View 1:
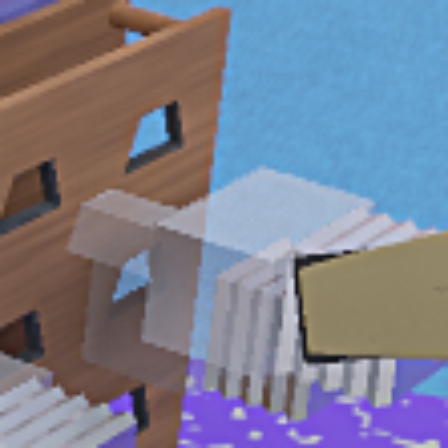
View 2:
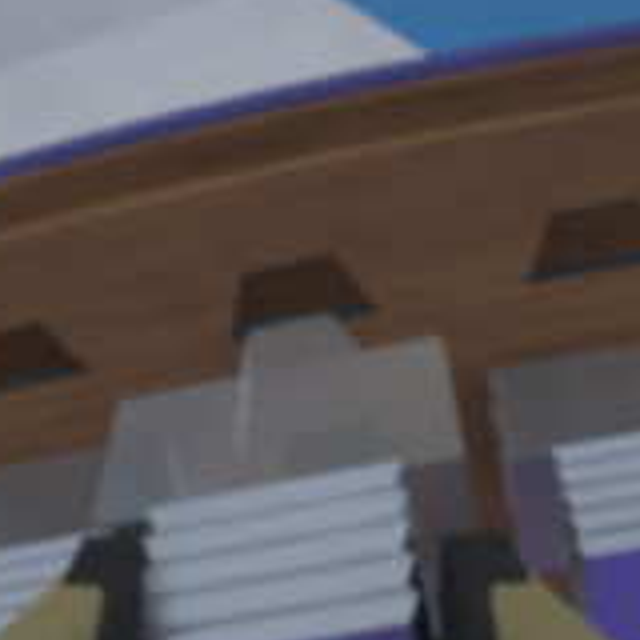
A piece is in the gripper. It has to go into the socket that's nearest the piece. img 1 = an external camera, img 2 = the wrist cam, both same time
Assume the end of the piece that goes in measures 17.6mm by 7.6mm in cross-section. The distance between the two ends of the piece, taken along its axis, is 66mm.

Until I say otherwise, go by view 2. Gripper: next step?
It's lined up and straight, so push it straight in.
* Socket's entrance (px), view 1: [31, 195]
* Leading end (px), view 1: [94, 216]
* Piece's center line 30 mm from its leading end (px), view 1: [242, 264]
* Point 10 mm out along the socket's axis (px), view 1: [78, 210]
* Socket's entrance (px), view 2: [295, 296]
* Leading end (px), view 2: [297, 345]
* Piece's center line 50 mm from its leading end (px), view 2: [299, 604]
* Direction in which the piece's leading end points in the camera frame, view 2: [0.00, -0.66, 0.75]
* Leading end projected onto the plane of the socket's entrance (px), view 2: [297, 297]
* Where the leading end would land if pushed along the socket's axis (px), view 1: [31, 196]

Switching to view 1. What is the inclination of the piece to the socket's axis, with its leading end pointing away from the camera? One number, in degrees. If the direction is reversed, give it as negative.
-1
